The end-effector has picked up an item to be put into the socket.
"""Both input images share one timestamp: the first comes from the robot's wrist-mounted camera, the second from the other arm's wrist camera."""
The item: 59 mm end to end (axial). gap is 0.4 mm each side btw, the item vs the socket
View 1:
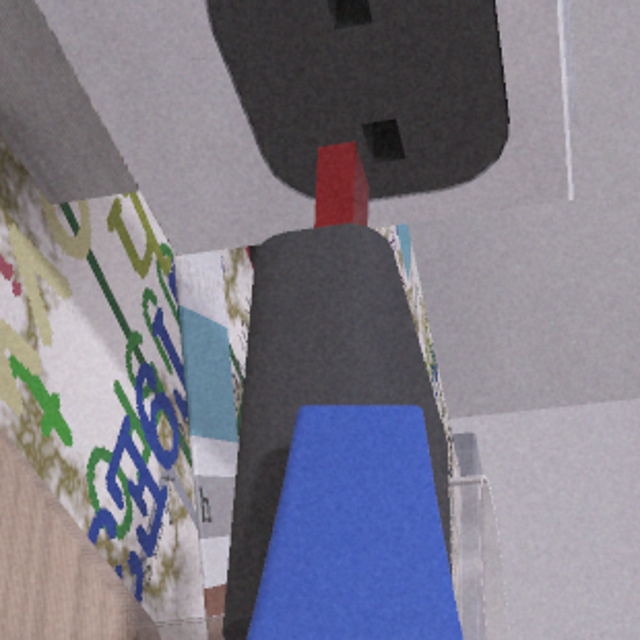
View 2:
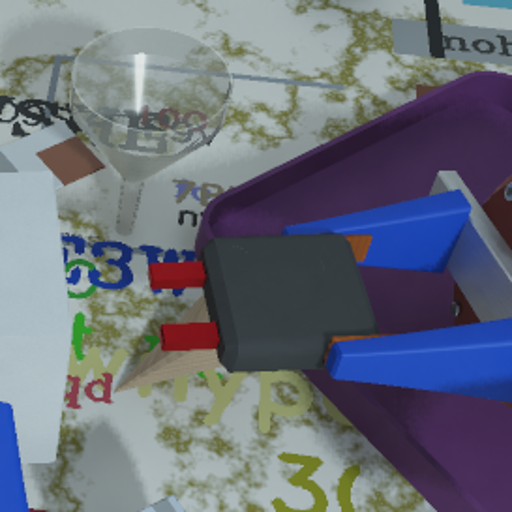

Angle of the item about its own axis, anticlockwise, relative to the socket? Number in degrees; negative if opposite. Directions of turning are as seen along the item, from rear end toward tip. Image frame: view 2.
0
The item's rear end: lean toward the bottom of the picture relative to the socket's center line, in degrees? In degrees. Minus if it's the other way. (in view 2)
0
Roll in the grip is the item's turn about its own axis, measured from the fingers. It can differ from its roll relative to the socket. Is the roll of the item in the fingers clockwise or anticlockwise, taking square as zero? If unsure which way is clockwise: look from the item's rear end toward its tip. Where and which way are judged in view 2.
Anticlockwise
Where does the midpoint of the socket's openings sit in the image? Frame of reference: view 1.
(366, 76)
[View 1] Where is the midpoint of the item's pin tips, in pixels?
(366, 235)
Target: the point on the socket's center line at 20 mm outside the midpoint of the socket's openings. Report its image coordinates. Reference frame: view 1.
(364, 188)
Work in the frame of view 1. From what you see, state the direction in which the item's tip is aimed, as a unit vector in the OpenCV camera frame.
[0.00, -0.87, 0.49]
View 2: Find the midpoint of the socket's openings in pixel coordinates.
(55, 310)
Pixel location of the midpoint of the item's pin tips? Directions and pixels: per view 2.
(154, 306)
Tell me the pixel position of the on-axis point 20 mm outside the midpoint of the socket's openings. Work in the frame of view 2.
(126, 307)
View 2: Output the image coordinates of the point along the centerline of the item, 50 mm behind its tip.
(330, 299)
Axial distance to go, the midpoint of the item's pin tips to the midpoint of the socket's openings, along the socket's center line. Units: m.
0.028 m
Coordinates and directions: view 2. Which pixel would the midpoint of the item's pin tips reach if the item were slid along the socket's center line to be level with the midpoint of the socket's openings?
(56, 310)
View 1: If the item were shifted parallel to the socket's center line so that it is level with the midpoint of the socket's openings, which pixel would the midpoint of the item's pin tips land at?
(369, 74)
